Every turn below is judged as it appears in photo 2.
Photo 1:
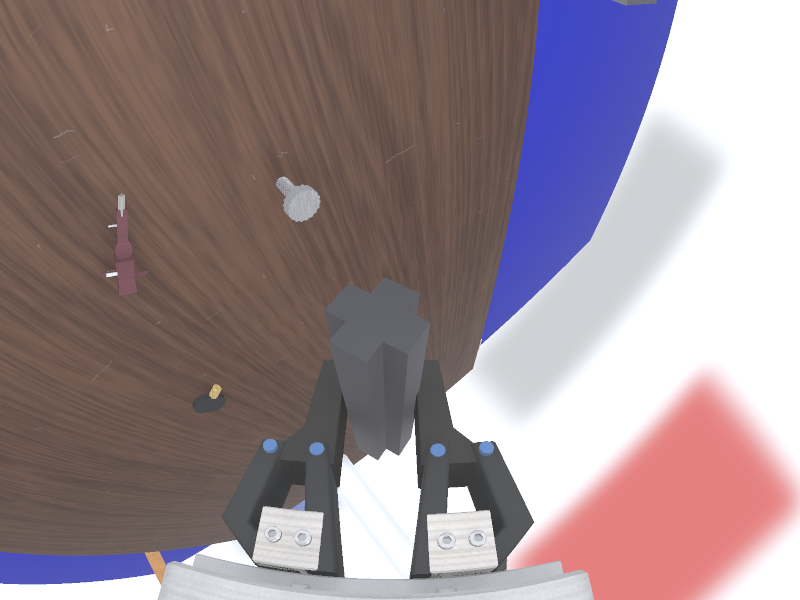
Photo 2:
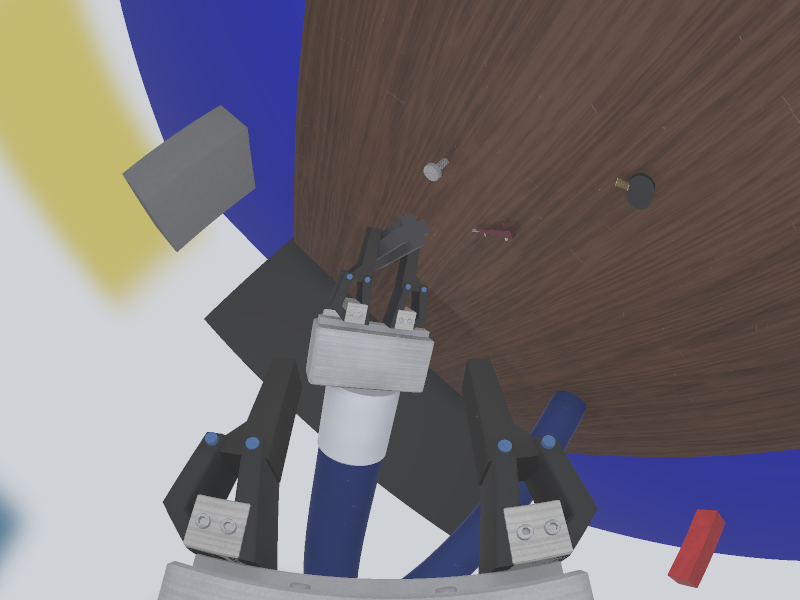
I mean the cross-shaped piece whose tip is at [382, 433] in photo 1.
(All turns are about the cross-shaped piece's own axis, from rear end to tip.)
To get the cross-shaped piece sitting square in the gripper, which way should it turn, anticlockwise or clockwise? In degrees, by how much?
Clockwise, 32 degrees
